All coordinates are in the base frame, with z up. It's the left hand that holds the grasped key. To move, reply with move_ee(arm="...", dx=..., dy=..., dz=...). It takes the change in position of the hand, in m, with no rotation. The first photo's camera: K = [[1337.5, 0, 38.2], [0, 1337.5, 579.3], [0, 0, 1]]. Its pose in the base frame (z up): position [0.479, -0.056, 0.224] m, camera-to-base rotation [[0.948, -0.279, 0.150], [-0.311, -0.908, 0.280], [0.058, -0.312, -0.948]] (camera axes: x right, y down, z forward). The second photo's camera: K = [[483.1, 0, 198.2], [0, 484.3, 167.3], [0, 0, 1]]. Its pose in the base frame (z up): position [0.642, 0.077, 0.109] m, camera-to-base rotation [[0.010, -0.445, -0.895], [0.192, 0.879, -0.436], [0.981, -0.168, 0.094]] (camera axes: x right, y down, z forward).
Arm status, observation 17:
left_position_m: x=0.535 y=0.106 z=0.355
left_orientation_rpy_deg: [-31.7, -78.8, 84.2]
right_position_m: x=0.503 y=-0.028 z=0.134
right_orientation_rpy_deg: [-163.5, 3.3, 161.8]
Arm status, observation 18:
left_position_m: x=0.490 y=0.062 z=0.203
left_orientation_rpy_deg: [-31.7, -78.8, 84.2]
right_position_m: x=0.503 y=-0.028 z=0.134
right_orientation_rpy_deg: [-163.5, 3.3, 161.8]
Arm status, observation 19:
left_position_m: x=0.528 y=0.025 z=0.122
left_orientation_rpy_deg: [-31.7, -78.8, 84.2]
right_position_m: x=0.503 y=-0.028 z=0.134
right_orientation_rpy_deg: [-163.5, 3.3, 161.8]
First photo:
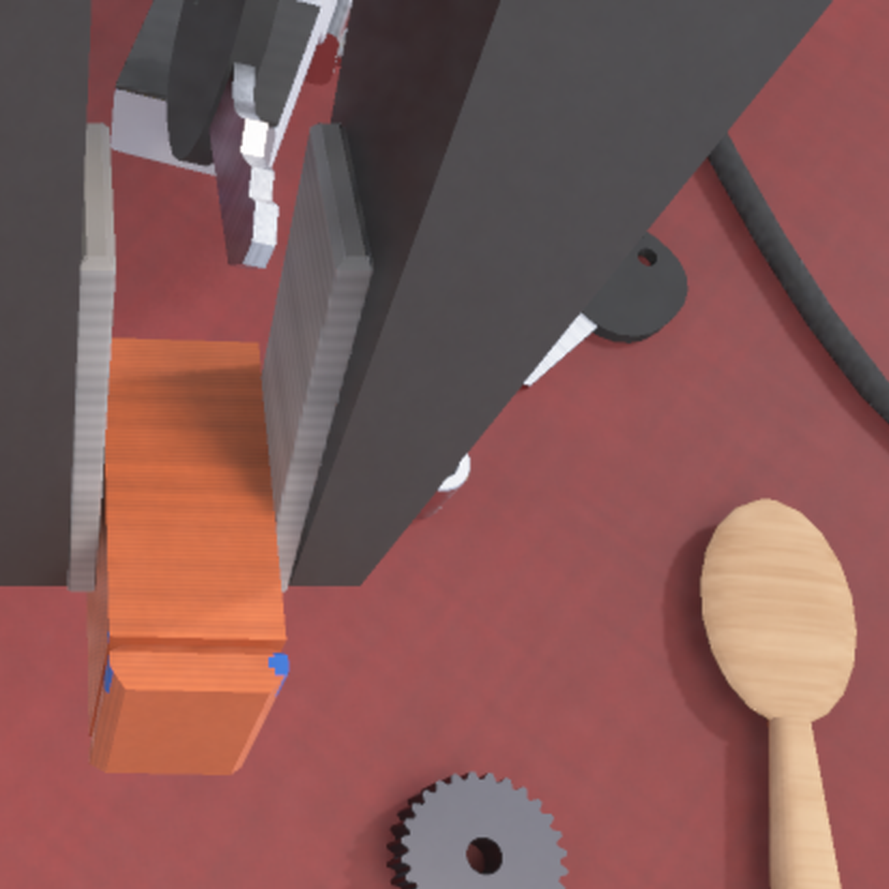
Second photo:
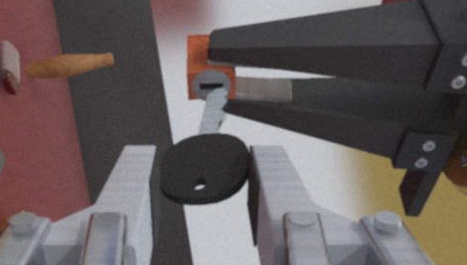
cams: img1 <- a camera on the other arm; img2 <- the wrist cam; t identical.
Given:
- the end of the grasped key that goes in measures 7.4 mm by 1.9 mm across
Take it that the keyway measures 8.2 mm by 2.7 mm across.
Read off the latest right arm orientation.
[-163.5, 3.3, 161.8]
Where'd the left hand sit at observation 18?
x=0.490 y=0.062 z=0.203
